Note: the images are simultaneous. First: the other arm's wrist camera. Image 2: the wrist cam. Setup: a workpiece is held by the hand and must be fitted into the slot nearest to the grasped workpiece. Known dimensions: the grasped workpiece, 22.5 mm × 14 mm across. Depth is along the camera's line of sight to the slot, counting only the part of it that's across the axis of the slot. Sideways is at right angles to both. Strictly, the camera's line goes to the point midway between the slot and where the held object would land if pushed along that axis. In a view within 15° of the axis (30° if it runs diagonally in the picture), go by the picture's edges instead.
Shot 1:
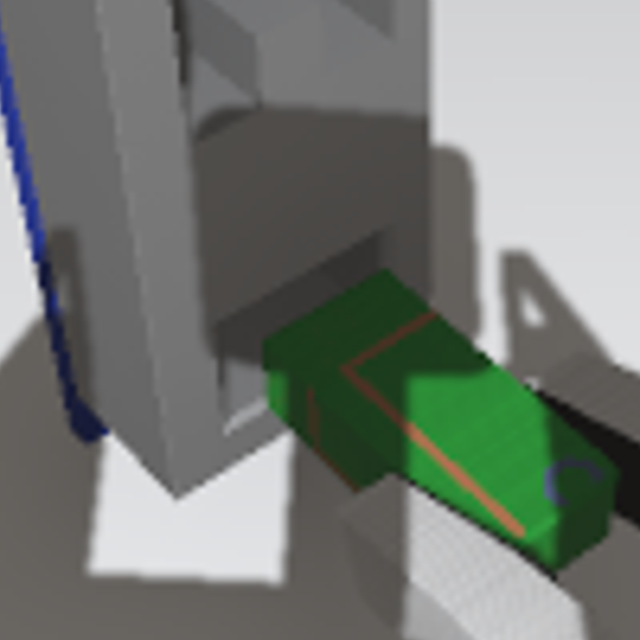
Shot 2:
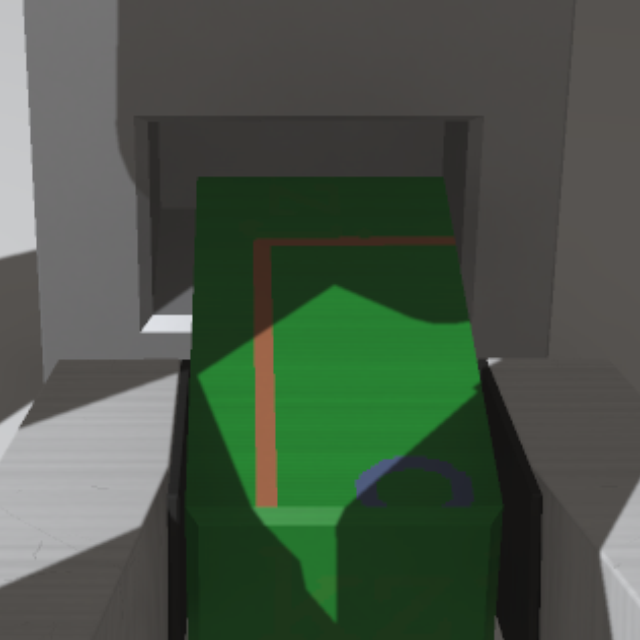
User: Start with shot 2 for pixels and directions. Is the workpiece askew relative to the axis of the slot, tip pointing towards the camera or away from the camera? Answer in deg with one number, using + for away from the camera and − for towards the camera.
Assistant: 0

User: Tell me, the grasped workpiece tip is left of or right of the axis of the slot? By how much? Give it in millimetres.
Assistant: 1.0 mm right

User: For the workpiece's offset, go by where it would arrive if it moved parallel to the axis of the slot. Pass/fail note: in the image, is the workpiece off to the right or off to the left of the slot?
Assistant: Off to the right
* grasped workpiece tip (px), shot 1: [322, 333]
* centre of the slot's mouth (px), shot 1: [308, 328]
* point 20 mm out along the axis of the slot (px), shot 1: [394, 409]
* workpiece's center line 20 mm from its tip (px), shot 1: [410, 414]
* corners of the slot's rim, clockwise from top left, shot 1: [219, 327], [386, 231], [387, 330], [230, 425]
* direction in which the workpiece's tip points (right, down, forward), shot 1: [-0.63, -0.55, 0.55]
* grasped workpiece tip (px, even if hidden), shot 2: [318, 237]
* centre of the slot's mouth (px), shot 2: [307, 227]
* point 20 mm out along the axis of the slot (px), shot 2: [313, 346]
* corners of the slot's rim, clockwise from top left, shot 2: [147, 127], [470, 127], [459, 321], [152, 321]
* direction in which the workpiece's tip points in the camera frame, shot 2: [0.00, -0.46, 0.89]
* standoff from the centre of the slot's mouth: 2.2 mm
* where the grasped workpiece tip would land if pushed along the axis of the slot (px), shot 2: [318, 226]
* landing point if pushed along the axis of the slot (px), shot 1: [313, 325]
